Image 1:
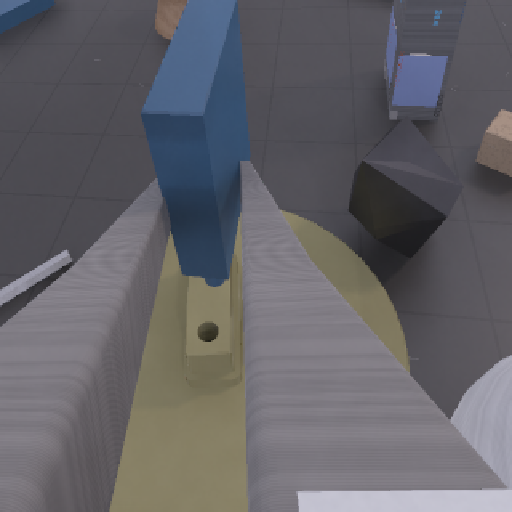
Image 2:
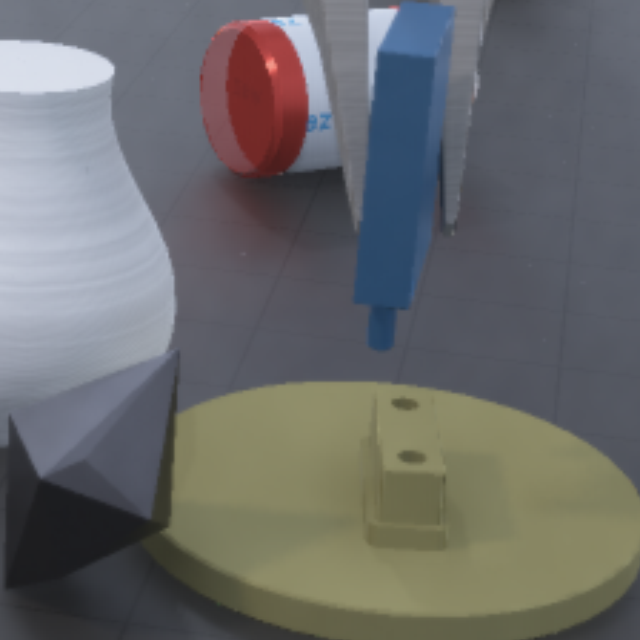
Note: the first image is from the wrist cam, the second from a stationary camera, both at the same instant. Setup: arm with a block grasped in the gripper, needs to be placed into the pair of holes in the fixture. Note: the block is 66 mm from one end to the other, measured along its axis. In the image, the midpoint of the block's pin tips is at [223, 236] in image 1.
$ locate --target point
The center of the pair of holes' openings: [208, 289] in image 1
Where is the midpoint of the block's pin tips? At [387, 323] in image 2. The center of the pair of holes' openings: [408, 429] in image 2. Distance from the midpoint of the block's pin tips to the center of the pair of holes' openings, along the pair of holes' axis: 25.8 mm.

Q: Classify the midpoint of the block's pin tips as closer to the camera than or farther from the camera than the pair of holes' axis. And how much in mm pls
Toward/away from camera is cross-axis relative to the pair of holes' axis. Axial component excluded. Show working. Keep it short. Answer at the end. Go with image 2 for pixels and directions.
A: Image 2: bottom at [387, 323], pair of holes at [408, 429]
Image 1: bottom at [223, 236], pair of holes at [208, 289]
Let g be the gap along the axis, d the offset away from image 2's camera, and s the offset to the right in image 2
s ≈ -7.1 mm
In image 2 it looks 22.5 mm out along the axis: 0.91 g + 0.41 d = 22.5
In image 1 it looks 13.6 mm out along the axis: 0.52 g - 0.82 d + 0.24 s = 13.6
Solving: g = 25.8 mm, d = -2.3 mm
Answer: closer, 2.3 mm
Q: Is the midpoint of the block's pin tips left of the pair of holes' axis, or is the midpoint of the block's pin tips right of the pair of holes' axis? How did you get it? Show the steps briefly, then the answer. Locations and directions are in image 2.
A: Bottom at [387, 323], pair of holes at [408, 429]
Gap along the axis ≈ 25.8 mm
Pushed straight in, it lands at [376, 430]
Its miss has a component of 31.8 px left
Scale that way ≈ 4.5 px/mm
Offset = 31.8 / 4.5 = 7.1 mm
Answer: left
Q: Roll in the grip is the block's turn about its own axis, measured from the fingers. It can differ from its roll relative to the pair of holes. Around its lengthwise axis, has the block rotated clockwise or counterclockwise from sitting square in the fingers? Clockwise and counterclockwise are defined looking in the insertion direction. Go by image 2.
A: clockwise
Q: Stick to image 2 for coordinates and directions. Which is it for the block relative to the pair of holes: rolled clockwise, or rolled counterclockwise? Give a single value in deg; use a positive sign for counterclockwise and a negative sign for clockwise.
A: -10
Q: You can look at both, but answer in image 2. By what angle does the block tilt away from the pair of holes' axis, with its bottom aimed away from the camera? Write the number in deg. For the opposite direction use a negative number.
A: 0
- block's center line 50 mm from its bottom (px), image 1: [203, 103]
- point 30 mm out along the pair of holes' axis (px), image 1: [197, 233]
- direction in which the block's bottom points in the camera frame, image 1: [0.11, 0.74, 0.66]
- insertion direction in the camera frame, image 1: [0.11, 0.74, 0.66]
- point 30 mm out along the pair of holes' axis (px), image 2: [422, 304]
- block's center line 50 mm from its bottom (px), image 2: [410, 100]
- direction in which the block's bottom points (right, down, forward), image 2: [-0.06, 0.91, 0.41]
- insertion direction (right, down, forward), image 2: [-0.06, 0.91, 0.41]
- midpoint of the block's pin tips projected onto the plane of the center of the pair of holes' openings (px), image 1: [230, 284]
